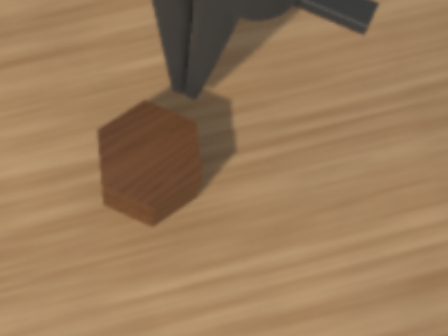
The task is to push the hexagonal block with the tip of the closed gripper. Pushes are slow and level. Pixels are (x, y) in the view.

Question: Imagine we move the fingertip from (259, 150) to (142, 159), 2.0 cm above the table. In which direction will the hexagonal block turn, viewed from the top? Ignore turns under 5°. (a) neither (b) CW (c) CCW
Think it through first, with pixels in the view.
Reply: In the view, it goes mostly left.
The center of mass is at (148, 164). Projected to the push's height, it's at (149, 159).
The push's line passes through the center of mass.
Pushing left, through the center of mass, slides it with almost no turn.
Answer: a
